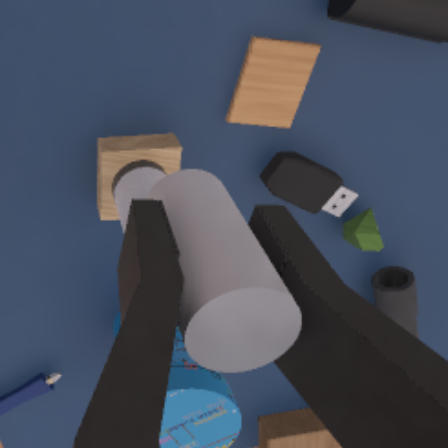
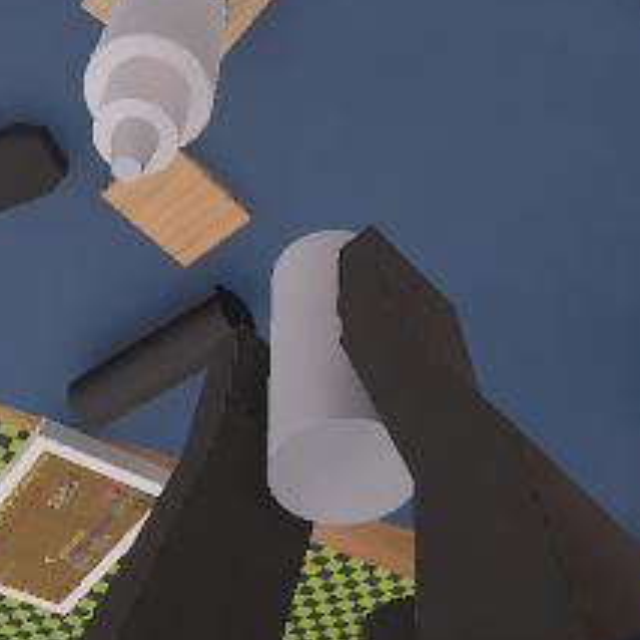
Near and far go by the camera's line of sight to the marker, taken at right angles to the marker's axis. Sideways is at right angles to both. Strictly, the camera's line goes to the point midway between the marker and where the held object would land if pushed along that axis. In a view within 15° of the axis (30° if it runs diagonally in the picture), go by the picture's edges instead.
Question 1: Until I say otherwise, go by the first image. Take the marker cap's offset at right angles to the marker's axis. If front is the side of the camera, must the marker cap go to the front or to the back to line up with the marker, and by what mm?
To the back, 35.4 mm.
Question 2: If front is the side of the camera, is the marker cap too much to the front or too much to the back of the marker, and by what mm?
Too much to the front, 35.4 mm.
